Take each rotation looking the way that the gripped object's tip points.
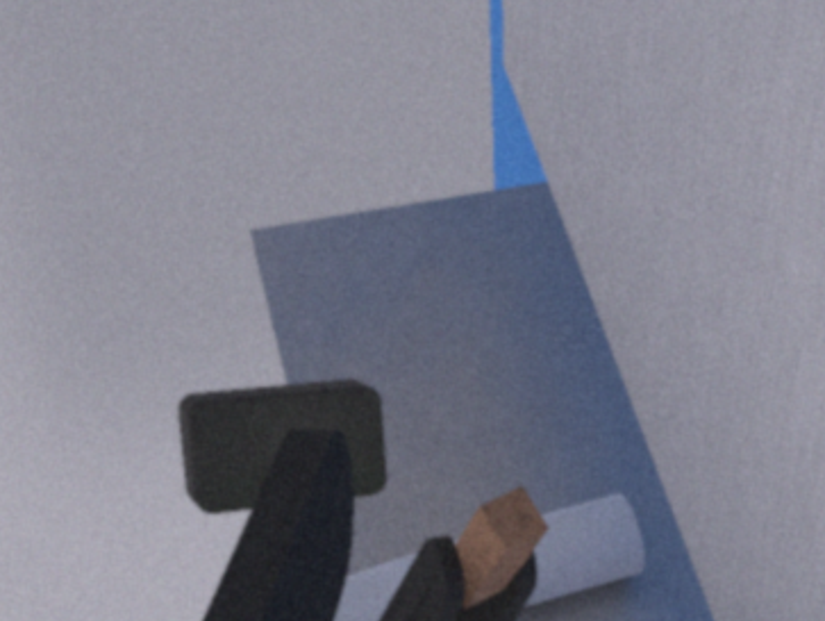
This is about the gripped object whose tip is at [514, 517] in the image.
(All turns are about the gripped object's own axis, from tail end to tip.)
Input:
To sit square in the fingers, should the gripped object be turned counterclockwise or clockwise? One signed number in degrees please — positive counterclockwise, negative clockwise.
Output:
+16

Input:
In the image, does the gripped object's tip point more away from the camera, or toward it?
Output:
toward
